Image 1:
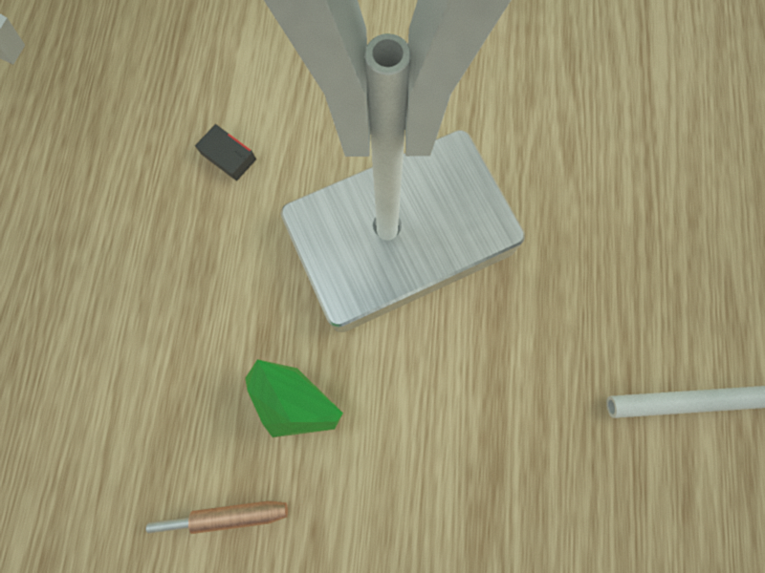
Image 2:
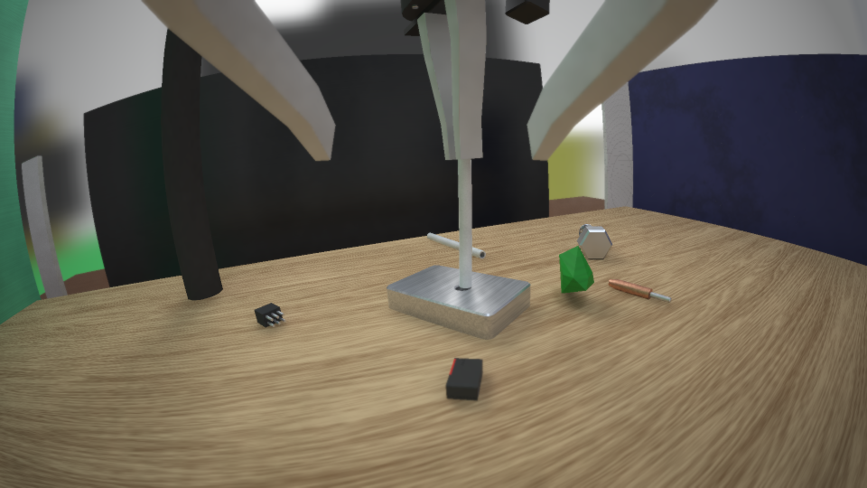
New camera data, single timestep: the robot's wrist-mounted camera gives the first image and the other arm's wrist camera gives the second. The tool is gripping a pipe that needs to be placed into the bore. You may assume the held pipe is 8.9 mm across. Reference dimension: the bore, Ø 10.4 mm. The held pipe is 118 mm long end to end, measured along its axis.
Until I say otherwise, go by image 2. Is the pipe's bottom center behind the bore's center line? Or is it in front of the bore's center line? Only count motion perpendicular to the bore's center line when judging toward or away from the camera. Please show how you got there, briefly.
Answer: Image 2: bottom at (465,286), bore at (462,287)
Image 1: bottom at (387,230), bore at (387,225)
Let g be the gap along the axis, d the offset away from image 2's camera, and s the offset to the right in image 2
s ≈ 2.2 mm
In image 2 it looks 0.8 mm out along the axis: 0.93 g + 0.38 d = 0.8
In image 1 it looks 0.0 mm across the axis (right is positive): 0.88 d - 0.48 s = 0.0
Solving: g = 0.4 mm, d = 1.2 mm
Final answer: Behind

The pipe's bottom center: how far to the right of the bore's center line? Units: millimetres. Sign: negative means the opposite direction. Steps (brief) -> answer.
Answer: Bottom at (465,286), bore at (462,287)
Gap along the axis ≈ 0.4 mm
Pushed straight in, it lands at (465,286)
Its miss has a component of 3.1 px to the right
Scale that way ≈ 1.42 px/mm
Offset = 3.1 / 1.42 = 2.2 mm
Final answer: 2.2

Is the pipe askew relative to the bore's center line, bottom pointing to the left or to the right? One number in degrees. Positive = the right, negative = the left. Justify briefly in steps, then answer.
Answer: Bottom at (465,286)
50 mm back along its center line: (465,215)
If it were straight, that would be at (461,216)
The difference has a component of 3.6 px to the right
At about 1.49 px/mm, that's 3.6 / 1.49 = 2.4 mm
Its top leans asin(2.4 / 50) = 3° that way, so its bottom points to the left
Final answer: -3

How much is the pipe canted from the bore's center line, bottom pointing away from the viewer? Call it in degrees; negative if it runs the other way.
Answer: -2

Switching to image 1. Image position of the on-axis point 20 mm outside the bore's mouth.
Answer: (387,207)

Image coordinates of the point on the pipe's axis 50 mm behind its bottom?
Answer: (387,186)

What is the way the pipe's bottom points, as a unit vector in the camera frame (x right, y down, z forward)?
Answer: [0.01, 0.18, 0.98]

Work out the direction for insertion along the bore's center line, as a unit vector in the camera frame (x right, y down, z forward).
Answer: [0.01, 0.23, 0.97]

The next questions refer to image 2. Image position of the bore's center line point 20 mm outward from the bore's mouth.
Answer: (461,260)

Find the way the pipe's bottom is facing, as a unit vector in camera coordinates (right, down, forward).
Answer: [0.03, 0.97, 0.23]

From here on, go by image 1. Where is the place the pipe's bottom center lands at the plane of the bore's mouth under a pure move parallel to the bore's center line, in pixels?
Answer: (387,230)

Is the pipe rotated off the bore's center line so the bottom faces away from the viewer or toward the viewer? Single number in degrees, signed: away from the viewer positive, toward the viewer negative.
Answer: 3
